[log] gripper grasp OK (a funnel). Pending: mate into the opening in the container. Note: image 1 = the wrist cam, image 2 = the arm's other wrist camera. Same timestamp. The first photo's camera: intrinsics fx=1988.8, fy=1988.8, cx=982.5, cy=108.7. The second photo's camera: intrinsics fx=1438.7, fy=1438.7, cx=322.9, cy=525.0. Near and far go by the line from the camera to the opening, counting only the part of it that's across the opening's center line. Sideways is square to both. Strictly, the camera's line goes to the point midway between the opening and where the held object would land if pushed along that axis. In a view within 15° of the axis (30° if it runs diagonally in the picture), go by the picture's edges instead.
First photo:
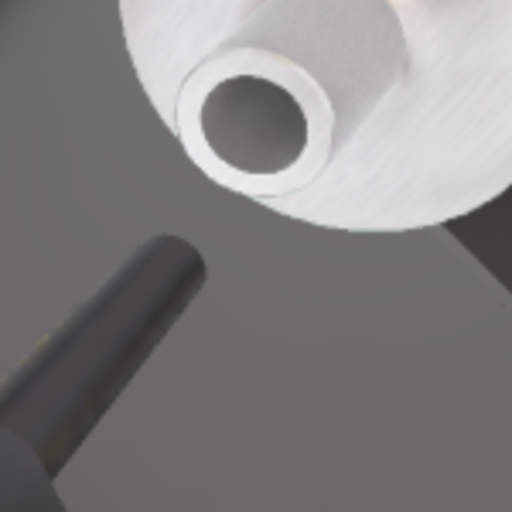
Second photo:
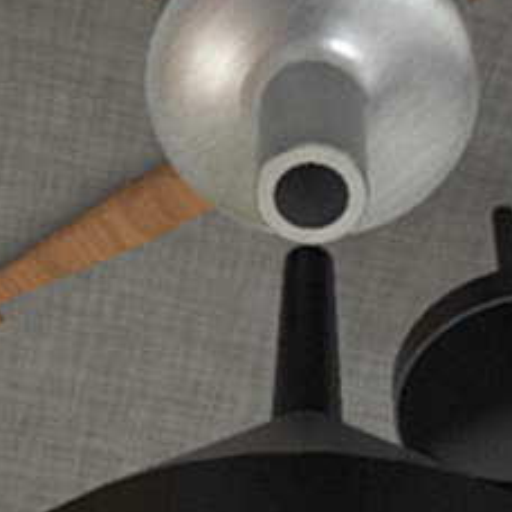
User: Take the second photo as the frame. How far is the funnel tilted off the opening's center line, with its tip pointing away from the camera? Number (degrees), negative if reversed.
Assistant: 0
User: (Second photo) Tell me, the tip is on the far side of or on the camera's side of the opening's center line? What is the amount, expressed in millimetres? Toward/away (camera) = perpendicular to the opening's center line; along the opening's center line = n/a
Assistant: Camera's side, 3.8 mm
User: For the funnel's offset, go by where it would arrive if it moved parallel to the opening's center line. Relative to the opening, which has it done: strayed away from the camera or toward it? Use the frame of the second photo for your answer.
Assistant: toward
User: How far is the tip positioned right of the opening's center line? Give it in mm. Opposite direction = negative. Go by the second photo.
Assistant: -0.2
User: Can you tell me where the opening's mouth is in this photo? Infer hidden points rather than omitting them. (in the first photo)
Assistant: (254, 125)
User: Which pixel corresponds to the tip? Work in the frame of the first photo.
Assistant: (169, 267)
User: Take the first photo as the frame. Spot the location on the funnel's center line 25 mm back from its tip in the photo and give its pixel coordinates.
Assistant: (28, 426)
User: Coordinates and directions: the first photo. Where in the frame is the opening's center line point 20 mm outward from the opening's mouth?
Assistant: (166, 218)
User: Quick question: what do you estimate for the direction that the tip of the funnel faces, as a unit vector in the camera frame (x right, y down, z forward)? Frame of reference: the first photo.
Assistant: [0.02, -0.38, 0.93]
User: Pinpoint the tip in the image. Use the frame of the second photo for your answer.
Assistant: (308, 266)
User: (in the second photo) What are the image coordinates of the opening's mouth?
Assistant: (311, 196)
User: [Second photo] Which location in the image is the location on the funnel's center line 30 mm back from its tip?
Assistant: (306, 434)
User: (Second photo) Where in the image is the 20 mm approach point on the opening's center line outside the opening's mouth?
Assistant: (310, 286)
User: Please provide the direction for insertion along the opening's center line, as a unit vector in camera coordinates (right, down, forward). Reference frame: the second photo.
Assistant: [0.00, -0.70, 0.72]
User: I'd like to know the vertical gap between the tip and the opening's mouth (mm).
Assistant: 21.5 mm
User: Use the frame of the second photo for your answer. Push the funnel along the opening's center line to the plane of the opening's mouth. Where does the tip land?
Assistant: (310, 170)
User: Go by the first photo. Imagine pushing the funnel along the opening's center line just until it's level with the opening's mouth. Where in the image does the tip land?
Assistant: (262, 163)
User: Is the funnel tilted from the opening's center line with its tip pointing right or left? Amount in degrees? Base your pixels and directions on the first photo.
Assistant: 0 deg
